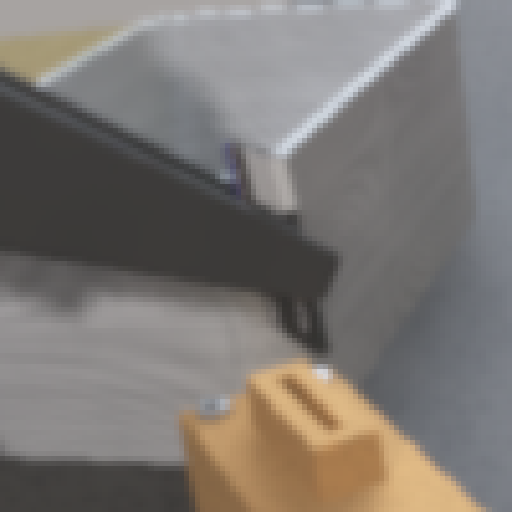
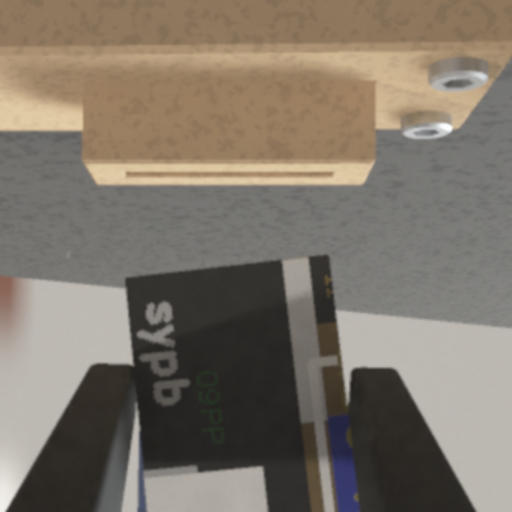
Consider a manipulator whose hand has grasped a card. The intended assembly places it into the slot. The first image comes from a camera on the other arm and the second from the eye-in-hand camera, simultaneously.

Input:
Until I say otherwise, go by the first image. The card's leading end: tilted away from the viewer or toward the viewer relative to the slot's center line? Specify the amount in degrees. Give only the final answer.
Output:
Toward, 5.9°
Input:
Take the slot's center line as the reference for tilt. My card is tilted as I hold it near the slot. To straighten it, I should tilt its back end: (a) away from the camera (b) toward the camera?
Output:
b
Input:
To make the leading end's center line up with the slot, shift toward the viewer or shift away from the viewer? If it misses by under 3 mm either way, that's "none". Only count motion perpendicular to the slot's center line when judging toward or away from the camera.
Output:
none
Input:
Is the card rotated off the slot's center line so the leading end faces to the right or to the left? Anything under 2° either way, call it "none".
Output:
Right
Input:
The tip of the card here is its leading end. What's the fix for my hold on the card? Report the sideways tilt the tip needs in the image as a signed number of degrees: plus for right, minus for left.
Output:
-4.7°
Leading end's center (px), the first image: (299, 339)
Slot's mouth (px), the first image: (308, 401)
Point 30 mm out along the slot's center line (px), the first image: (282, 229)
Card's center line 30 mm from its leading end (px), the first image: (255, 161)
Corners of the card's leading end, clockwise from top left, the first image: (270, 326), (281, 322), (331, 354), (318, 358)
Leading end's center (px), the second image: (226, 267)
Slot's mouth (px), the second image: (227, 174)
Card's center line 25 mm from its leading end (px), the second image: (249, 479)
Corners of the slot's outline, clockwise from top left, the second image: (123, 172), (332, 172), (330, 177), (126, 177)
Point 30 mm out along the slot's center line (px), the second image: (223, 428)
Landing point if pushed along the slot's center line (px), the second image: (227, 174)
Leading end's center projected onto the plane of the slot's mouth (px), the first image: (309, 401)
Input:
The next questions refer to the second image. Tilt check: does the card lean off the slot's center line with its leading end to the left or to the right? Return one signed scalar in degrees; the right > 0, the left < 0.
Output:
-7.0
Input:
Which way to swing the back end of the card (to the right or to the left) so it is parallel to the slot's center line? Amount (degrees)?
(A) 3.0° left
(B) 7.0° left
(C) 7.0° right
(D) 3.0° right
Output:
B
